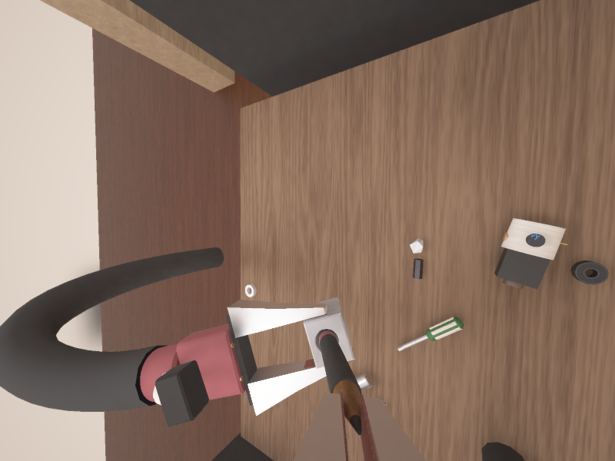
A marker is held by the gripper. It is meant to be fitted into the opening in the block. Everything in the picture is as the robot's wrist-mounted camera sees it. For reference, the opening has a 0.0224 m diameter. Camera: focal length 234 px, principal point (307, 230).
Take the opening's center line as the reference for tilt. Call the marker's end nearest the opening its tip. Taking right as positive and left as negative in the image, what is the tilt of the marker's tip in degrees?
-6°
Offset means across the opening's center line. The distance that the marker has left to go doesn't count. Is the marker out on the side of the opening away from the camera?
No
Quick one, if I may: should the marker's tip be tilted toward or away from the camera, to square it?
Toward
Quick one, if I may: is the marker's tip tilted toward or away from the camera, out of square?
Away
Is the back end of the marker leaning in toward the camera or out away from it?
toward
